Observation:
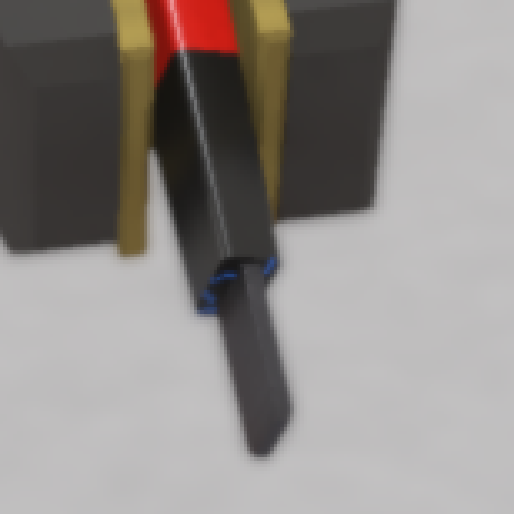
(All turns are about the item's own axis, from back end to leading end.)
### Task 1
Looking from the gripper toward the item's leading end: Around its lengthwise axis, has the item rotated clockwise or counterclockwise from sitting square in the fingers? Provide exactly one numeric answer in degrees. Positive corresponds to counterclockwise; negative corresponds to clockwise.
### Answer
18

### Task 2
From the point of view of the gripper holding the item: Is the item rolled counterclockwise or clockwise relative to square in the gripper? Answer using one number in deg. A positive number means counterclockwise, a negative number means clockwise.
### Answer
18

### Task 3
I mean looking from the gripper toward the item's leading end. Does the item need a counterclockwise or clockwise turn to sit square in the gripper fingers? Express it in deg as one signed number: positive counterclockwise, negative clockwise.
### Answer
-18

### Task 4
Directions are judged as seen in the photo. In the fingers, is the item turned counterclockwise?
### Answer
no
